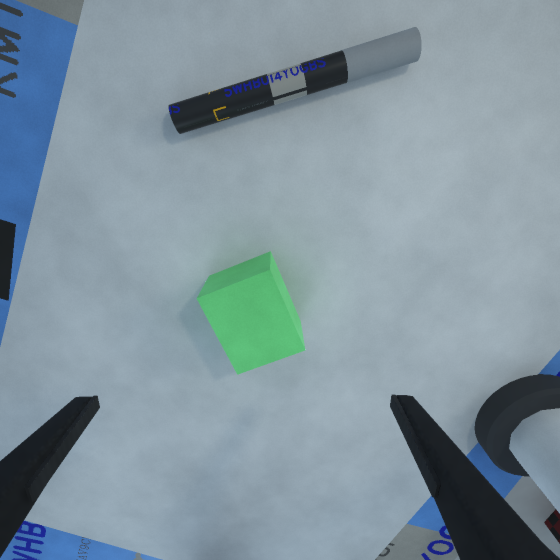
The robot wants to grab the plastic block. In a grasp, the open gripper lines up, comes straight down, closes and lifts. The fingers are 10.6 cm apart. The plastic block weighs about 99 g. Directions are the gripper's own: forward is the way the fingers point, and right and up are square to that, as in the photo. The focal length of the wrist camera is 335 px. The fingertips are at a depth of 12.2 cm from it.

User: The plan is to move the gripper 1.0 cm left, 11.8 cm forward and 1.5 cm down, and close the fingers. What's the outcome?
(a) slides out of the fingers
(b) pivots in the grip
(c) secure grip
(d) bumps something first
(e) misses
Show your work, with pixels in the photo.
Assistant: Open fingertips: [171, 304] and [320, 304]
Their height above the table: 0.5 cm
Way in: clear.
The fingers overlap it by 3.6 cm from their tips.
Width at the pads: 5.1 cm
Once gripped, the pads press on it about 20° from head-on.
Weight: about 99 g
Center of mass: [254, 310], 0.3 cm horizontally from the middle of where it's gripped
The pads can hold that.
Answer: c

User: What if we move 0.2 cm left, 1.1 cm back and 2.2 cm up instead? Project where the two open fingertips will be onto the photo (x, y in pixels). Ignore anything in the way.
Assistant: [62, 367] and [402, 366]

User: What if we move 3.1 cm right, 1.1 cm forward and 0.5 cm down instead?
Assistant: [193, 393] and [456, 392]

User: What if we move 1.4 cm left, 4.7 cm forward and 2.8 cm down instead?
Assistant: [125, 383] and [327, 383]

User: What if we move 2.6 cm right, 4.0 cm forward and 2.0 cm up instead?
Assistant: [192, 306] and [423, 306]

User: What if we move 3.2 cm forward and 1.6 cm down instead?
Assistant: [139, 382] and [364, 381]

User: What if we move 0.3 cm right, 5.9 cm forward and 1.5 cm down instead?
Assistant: [163, 349] and [357, 349]

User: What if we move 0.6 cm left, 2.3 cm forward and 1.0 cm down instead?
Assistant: [116, 384] and [358, 383]

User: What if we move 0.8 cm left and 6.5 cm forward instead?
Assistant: [143, 319] and [337, 319]
